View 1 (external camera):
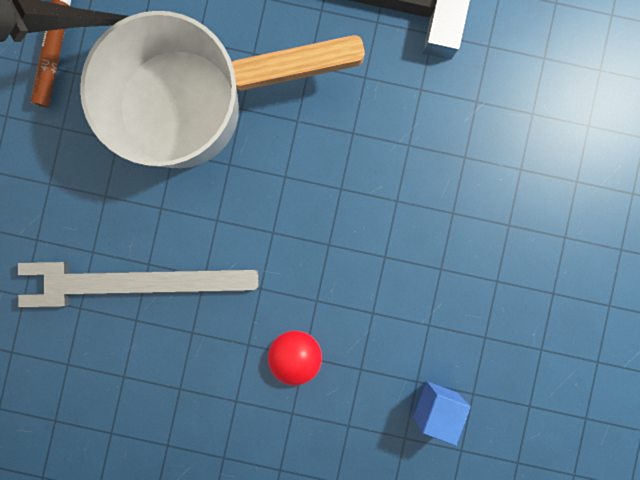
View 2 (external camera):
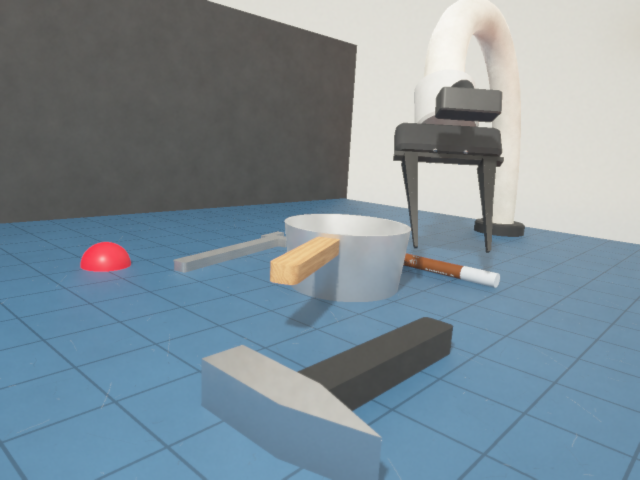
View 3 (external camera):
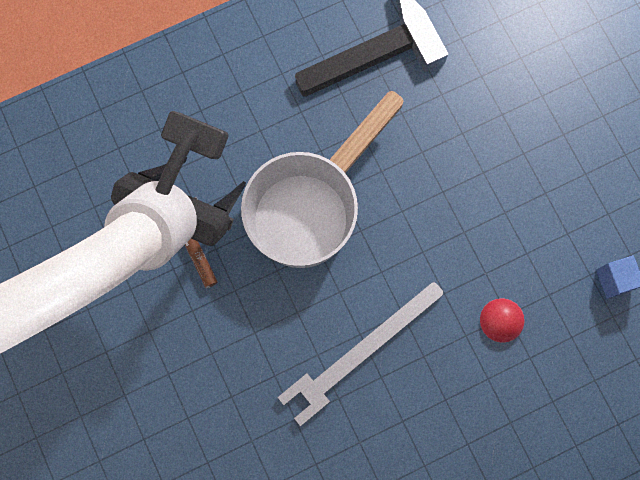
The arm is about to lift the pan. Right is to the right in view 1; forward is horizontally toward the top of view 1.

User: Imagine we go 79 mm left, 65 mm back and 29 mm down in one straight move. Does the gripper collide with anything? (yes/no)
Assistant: no
